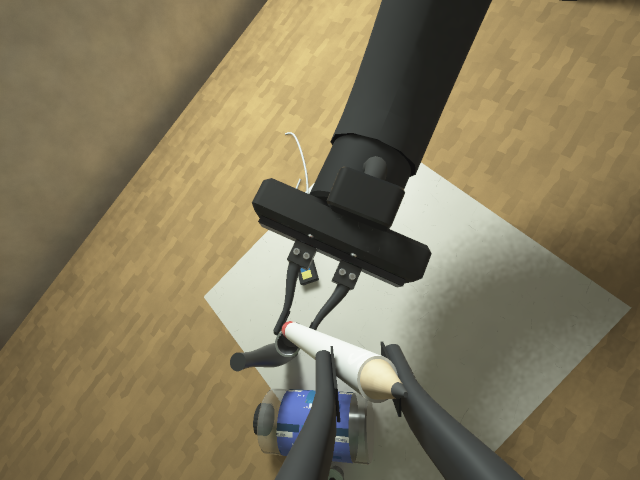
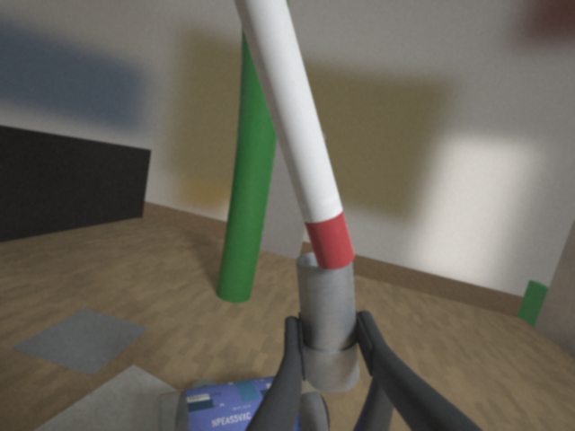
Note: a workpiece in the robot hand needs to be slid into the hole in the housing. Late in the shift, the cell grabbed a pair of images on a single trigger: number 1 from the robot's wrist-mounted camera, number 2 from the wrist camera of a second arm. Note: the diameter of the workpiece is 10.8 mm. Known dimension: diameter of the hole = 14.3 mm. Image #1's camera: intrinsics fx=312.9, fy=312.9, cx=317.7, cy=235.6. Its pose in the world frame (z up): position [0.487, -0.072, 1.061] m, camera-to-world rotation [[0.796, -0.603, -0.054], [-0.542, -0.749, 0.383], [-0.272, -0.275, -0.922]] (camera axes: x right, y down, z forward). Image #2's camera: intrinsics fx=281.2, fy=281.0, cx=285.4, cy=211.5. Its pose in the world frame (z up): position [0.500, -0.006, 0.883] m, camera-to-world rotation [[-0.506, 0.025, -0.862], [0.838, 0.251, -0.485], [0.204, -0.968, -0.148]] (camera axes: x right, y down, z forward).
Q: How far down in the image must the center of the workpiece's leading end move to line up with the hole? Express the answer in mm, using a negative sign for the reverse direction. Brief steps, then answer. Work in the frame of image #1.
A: Leading end at (289, 329), hole at (288, 343)
Gap along the axis ≈ 1.3 mm
Pushed straight in, it lands at (289, 329)
Its miss has a component of 14.0 px up in the image
Scale that way ≈ 1.58 px/mm
Offset = 14.0 / 1.58 = 8.9 mm
=> 8.9

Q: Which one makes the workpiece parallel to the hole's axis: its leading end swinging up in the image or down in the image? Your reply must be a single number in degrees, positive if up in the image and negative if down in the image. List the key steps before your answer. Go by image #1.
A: Leading end at (289, 329)
50 mm back along its center line: (305, 338)
If it were straight, that would be at (279, 344)
The difference has a component of 5.3 px up in the image
At about 2.07 px/mm, that's 5.3 / 2.07 = 2.6 mm
Its rear end leans asin(2.6 / 50) = 3° that way, so its leading end points down in the image
=> 3

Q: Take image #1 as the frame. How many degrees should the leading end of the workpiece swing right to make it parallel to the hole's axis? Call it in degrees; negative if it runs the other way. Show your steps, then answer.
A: Leading end at (289, 329)
50 mm back along its center line: (305, 338)
If it were straight, that would be at (279, 344)
The difference has a component of 26.0 px right
At about 1.99 px/mm, that's 26.0 / 1.99 = 13.1 mm
Its rear end leans asin(13.1 / 50) = 15° that way, so its leading end points left
=> 15

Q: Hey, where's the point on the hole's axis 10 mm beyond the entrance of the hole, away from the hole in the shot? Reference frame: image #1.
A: (286, 346)

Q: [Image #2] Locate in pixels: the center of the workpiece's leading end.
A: (336, 261)

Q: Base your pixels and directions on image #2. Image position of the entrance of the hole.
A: (323, 258)

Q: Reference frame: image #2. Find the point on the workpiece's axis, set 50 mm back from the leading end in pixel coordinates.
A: (282, 78)

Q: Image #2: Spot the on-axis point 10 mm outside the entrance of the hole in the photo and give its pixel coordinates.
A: (321, 227)

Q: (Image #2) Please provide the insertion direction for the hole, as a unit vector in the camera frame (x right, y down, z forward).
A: [0.09, 0.99, 0.13]

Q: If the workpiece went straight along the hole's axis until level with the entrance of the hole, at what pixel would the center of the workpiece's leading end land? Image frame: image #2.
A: (336, 266)

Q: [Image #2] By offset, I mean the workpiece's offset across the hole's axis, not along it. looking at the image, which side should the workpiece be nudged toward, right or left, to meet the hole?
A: left

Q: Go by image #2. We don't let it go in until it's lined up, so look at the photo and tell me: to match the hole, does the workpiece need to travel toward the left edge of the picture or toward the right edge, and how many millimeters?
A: Toward the left edge, 3.7 mm

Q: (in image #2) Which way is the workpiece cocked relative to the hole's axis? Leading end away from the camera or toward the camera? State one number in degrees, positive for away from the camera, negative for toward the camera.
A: 10

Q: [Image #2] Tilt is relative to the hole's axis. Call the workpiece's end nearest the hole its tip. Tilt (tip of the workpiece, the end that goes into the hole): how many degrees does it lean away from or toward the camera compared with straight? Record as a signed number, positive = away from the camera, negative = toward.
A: 10°
